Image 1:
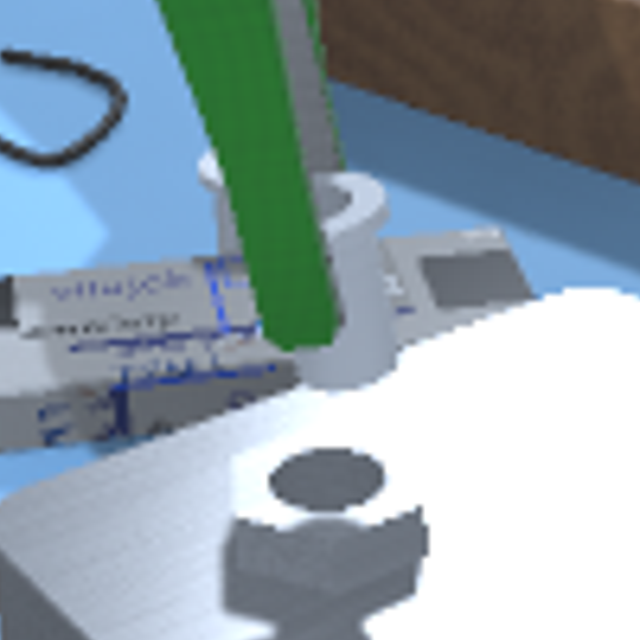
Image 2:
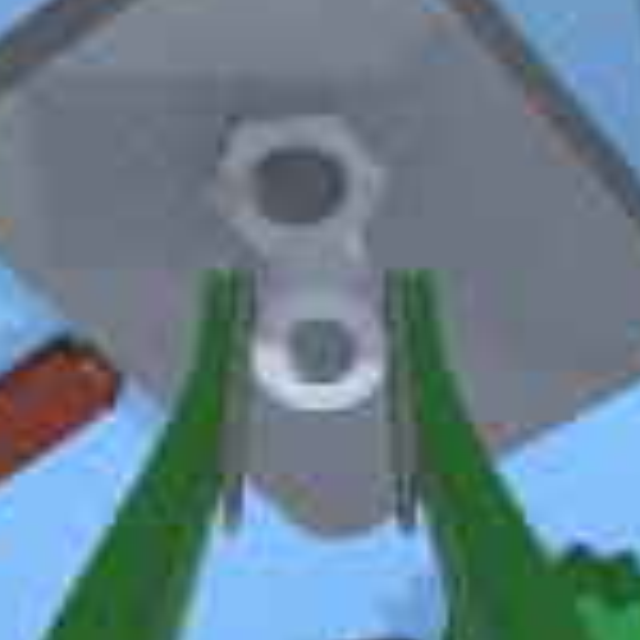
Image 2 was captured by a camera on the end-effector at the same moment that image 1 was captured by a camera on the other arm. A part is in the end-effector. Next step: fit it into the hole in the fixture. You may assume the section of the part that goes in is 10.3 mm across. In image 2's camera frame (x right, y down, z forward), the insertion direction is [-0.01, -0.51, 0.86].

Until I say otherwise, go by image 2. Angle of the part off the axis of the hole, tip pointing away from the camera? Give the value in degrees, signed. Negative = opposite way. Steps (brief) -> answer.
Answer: Tip at x=319, y=266
10 mm back along its center line: x=319, y=312
If it were straight, that would be at x=320, y=325
The difference has a component of 11.9 px towards the camera
At about 7.34 px/mm, that's 11.9 / 7.34 = 1.6 mm
Its tail end leans asin(1.6 / 10) = 9° that way, so its tip points away from the camera
So: 9

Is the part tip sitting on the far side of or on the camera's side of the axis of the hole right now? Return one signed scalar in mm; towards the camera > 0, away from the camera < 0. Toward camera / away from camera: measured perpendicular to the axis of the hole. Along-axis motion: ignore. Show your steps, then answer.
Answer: Image 2: tip at x=319, y=266, hole at x=297, y=186
Image 1: tip at x=350, y=364, hole at x=328, y=479
Let g be the gap along the axis, d the offset away from image 2's camera, and s the offset to the right in image 2
s ≈ 2.5 mm
In image 2 it looks 8.9 mm out along the axis: 0.58 g + 0.82 d - 0.01 s = 8.9
In image 1 it looks 11.2 mm out along the axis: 0.84 g - 0.06 d + 0.54 s = 11.2
Solving: g = 11.9 mm, d = 2.5 mm
So: -2.5
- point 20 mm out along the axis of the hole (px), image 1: x=319, y=305
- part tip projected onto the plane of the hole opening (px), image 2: x=319, y=202
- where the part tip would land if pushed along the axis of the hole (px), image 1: x=354, y=465
